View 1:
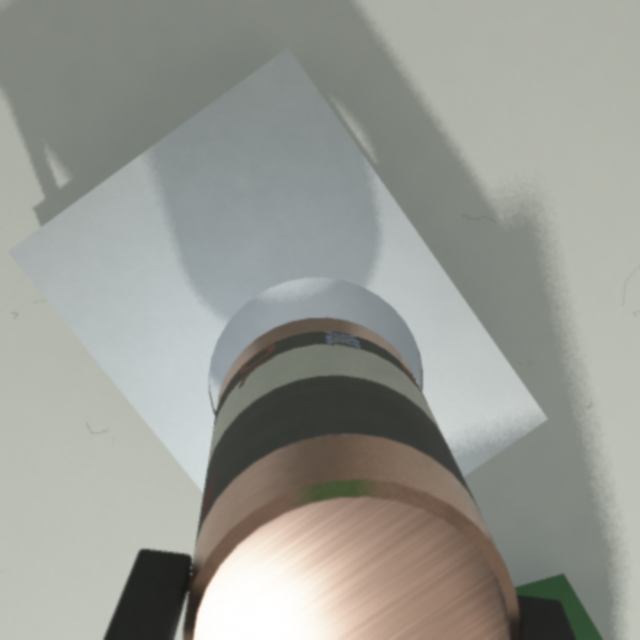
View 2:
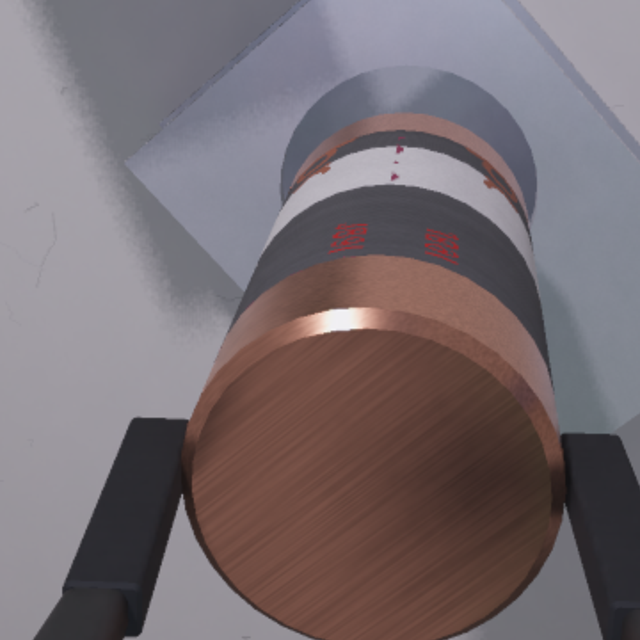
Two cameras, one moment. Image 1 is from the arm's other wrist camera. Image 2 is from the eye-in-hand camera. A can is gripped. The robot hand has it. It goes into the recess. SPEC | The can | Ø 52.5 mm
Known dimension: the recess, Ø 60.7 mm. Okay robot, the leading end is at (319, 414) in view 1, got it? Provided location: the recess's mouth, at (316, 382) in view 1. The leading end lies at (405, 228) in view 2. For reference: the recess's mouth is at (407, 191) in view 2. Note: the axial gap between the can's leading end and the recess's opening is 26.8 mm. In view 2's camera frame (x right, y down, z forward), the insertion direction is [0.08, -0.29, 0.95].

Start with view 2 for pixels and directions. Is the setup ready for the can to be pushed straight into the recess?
Yes. It's lined up and straight, so slide it straight in.
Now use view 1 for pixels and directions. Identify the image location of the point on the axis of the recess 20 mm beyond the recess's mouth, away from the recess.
(320, 405)
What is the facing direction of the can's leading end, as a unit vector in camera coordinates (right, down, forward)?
[-0.07, -0.21, 0.98]
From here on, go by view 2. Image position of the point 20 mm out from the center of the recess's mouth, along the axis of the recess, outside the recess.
(404, 219)
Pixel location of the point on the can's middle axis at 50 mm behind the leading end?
(392, 322)
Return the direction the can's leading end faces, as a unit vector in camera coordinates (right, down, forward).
[0.08, -0.29, 0.95]
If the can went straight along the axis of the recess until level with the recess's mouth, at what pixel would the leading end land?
(410, 190)
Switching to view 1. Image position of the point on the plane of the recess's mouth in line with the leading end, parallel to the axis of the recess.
(314, 383)
